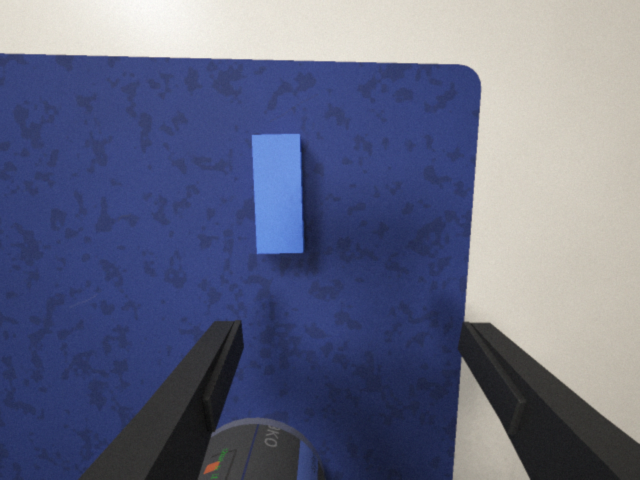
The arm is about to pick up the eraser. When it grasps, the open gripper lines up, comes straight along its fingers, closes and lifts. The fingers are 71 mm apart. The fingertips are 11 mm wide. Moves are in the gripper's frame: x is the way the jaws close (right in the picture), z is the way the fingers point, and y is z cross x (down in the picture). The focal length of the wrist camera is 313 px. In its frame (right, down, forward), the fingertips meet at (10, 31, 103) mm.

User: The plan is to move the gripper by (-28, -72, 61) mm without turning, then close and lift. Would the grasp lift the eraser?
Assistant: No.

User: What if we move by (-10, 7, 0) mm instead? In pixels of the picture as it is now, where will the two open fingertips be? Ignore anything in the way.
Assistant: (213, 350) and (425, 351)

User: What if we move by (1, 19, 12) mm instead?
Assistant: (257, 353) and (442, 354)

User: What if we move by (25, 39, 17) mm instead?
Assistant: (319, 384) and (486, 385)

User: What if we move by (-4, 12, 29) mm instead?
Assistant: (251, 312) and (417, 313)
